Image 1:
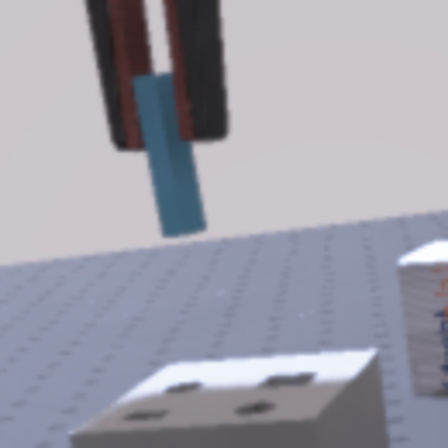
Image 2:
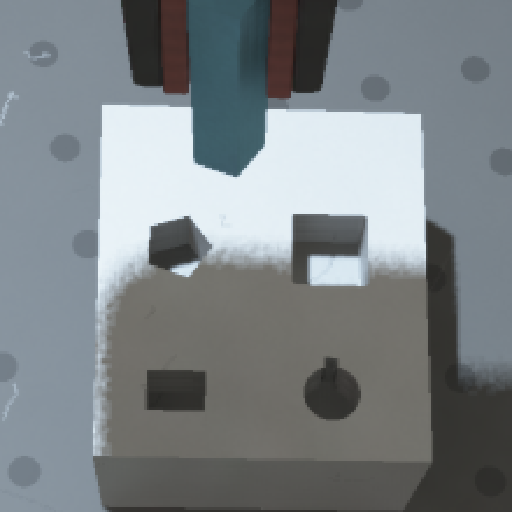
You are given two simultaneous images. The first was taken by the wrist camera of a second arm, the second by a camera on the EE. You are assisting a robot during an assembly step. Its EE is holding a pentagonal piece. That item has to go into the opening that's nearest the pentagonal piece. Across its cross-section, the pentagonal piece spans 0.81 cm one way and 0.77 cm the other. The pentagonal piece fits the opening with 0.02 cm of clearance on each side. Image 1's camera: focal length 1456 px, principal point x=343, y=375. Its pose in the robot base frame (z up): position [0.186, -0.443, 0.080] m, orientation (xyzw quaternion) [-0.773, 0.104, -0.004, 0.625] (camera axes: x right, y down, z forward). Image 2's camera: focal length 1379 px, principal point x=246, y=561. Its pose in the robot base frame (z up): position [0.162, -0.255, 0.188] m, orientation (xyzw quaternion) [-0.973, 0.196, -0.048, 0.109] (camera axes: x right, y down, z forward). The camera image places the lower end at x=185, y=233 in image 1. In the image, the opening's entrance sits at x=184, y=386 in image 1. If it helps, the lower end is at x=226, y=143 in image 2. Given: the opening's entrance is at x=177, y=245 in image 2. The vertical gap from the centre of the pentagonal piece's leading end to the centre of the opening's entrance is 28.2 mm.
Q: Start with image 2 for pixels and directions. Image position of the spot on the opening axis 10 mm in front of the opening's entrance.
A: x=178, y=208
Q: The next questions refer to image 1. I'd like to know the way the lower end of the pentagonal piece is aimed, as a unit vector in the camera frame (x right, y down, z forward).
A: [0.16, 0.97, 0.21]
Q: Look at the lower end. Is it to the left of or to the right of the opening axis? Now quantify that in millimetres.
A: right, 4.3 mm
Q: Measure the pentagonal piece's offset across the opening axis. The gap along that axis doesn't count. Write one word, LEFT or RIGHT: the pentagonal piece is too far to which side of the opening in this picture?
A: RIGHT
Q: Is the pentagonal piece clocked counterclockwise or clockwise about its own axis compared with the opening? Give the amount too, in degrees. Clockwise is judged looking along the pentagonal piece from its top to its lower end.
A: clockwise, 2°
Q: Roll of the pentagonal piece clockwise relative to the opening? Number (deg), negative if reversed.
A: 2
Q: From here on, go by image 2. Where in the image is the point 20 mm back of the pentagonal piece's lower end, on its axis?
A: x=226, y=33
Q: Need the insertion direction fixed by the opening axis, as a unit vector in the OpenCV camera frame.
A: [-0.05, 0.23, 0.97]
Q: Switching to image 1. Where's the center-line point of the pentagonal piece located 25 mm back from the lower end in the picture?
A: x=159, y=92
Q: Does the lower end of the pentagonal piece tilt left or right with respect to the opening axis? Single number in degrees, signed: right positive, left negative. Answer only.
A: 2
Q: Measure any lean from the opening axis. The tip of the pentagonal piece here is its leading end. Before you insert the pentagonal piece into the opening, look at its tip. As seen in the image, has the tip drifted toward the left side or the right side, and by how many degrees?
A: The right side, 2 degrees
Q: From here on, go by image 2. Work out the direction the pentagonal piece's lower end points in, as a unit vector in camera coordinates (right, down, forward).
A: [-0.01, 0.23, 0.97]
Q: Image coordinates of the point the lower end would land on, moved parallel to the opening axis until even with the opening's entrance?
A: x=218, y=258
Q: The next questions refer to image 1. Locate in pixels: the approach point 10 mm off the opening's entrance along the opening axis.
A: x=176, y=333
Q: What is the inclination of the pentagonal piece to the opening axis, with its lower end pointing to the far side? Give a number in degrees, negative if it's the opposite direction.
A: -1
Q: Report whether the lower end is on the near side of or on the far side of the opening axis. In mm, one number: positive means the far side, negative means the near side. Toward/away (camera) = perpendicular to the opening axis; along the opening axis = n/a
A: -3.4
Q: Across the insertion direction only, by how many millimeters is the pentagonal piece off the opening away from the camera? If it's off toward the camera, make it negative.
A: -3.4 mm
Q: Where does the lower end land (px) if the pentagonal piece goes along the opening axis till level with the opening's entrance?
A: x=208, y=387
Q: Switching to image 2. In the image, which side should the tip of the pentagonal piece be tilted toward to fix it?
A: Left
